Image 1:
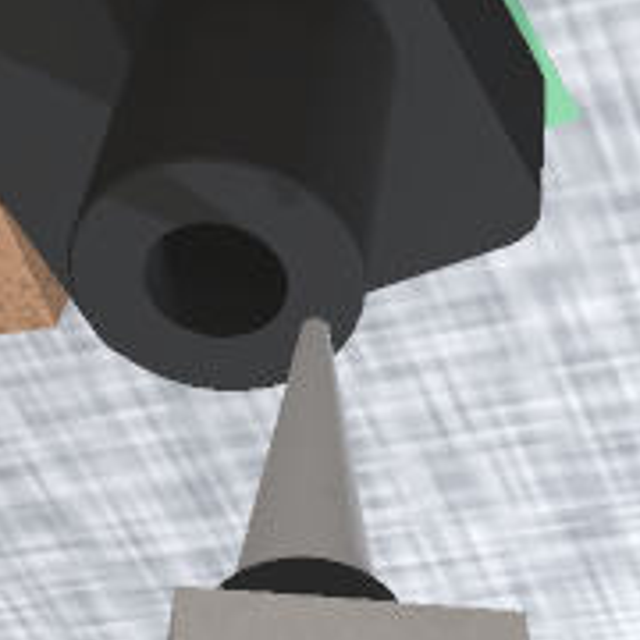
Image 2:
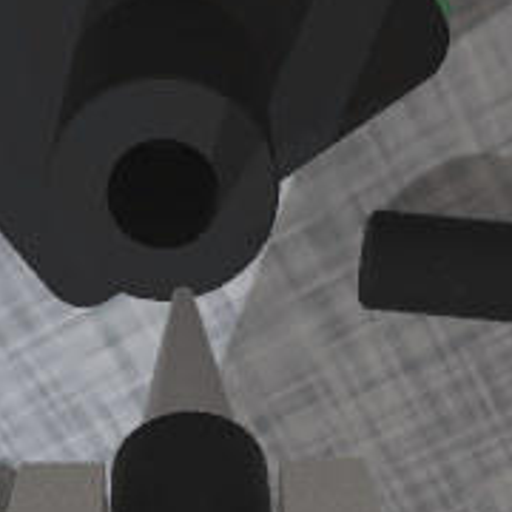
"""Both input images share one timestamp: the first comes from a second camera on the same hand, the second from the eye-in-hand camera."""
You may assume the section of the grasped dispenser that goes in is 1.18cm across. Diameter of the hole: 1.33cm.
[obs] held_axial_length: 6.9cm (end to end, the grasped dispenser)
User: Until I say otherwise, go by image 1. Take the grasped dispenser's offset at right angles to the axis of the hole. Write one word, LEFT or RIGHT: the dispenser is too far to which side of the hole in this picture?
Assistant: RIGHT

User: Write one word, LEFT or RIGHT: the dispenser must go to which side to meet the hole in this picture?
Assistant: LEFT

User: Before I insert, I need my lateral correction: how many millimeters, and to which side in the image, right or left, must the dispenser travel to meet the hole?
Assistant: 10 mm, left

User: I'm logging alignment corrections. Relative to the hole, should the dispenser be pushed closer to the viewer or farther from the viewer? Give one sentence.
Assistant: It should be pushed farther from the viewer.

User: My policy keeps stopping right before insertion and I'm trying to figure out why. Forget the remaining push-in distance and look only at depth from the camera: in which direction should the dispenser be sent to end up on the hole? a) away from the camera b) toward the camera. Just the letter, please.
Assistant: a

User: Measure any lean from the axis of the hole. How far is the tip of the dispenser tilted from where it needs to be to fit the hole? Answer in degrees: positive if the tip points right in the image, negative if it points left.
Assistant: -5.0°

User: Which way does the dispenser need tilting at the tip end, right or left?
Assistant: Right

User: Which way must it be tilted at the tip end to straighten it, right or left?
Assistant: right
